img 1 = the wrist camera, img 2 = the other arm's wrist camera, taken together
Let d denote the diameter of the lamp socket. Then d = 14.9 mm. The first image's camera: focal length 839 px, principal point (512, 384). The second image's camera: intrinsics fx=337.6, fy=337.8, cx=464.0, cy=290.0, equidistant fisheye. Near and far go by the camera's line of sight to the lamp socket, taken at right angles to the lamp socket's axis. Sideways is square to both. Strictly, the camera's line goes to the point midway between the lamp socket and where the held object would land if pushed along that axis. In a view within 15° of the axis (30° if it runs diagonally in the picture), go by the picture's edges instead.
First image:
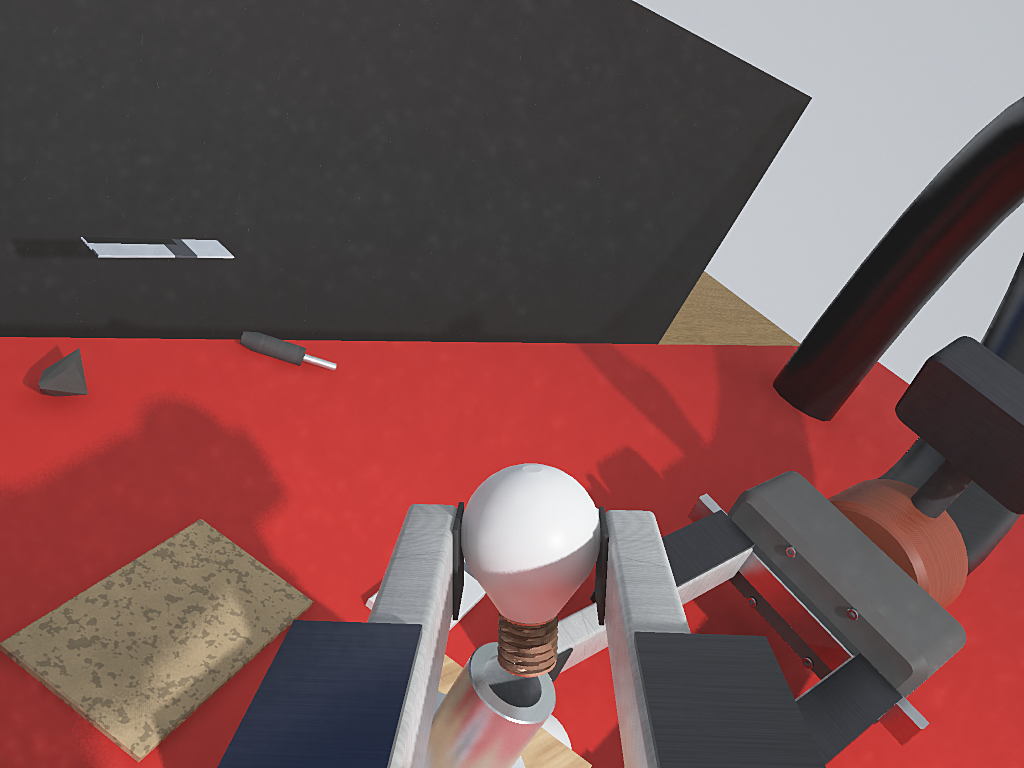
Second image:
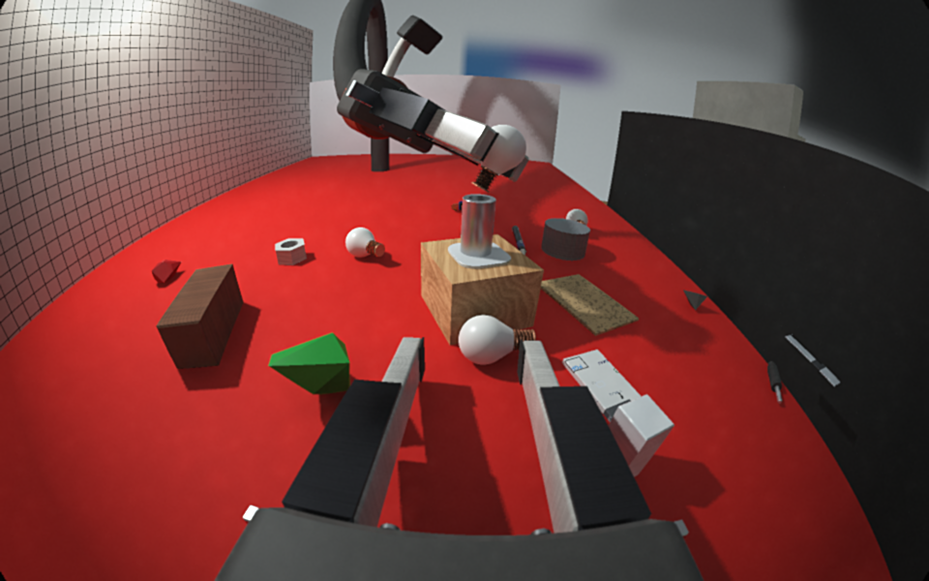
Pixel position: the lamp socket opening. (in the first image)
(513, 680)

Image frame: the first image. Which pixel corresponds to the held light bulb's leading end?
(527, 660)

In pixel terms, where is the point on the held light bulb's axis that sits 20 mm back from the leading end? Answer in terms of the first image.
(529, 582)

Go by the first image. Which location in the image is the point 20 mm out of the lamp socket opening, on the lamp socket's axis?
(552, 622)

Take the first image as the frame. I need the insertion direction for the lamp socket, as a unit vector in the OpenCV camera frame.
[-0.43, 0.79, 0.43]

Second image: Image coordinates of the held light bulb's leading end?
(480, 187)

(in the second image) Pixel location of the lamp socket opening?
(479, 198)

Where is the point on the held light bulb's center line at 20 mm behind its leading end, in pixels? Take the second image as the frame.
(494, 162)

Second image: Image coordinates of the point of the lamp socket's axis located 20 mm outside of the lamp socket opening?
(481, 169)

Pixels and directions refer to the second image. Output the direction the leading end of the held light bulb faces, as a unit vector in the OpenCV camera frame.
[-0.48, 0.82, 0.30]

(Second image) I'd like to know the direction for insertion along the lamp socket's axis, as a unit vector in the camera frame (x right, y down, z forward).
[-0.05, 0.86, 0.50]

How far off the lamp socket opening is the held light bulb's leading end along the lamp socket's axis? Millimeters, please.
7 mm

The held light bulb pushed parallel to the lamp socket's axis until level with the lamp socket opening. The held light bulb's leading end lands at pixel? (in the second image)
(479, 198)

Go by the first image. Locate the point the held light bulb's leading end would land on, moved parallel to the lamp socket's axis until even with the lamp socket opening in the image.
(513, 680)

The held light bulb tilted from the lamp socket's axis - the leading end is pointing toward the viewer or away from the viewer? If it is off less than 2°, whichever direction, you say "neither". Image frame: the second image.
Toward

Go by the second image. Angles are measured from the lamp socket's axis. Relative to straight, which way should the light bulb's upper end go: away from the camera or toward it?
Its upper end should go toward the camera.

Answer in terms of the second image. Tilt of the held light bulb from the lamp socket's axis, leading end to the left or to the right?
Left

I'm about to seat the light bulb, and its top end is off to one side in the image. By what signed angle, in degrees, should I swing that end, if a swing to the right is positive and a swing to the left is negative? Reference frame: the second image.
-25°
